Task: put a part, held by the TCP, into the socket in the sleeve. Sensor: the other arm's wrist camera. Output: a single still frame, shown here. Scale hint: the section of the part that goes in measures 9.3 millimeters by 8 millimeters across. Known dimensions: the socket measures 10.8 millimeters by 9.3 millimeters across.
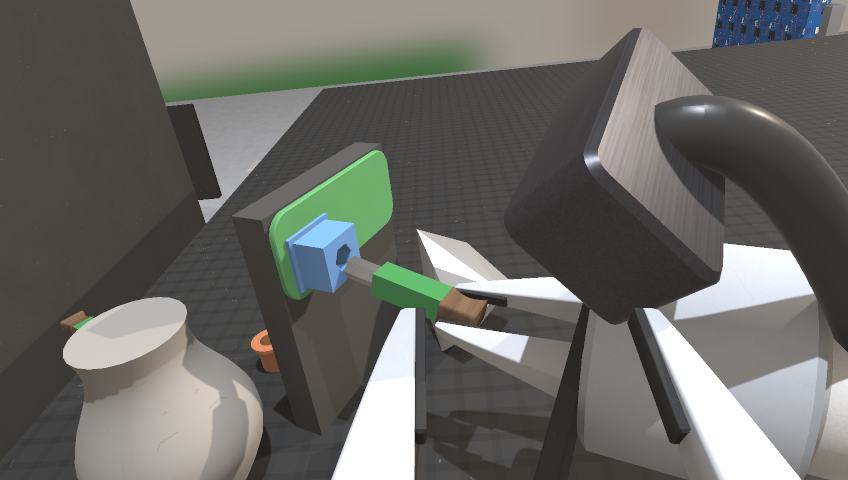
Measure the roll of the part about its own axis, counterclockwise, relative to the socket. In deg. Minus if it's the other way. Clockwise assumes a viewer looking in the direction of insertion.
-5.8
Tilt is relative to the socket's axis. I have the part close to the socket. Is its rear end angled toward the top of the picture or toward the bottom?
Bottom
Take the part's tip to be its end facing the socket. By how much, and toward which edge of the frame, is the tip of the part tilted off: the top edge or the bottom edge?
10.9° toward the top edge
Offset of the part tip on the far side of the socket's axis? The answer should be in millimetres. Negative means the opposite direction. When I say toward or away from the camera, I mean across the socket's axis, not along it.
4.1
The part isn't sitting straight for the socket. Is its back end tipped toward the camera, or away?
Away
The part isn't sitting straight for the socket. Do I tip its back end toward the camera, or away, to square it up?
Toward
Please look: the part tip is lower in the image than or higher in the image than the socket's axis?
lower
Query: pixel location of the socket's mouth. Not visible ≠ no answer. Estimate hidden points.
[343, 257]
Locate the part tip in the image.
[350, 266]
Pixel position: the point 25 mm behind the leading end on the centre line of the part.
[403, 287]
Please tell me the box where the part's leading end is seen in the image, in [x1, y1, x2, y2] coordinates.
[344, 256, 355, 275]
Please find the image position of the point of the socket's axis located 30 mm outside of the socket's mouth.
[409, 268]
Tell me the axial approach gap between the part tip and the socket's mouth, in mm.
1.0
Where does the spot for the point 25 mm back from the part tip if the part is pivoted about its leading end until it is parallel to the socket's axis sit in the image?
[403, 275]
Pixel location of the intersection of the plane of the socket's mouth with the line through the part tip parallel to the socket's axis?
[347, 265]
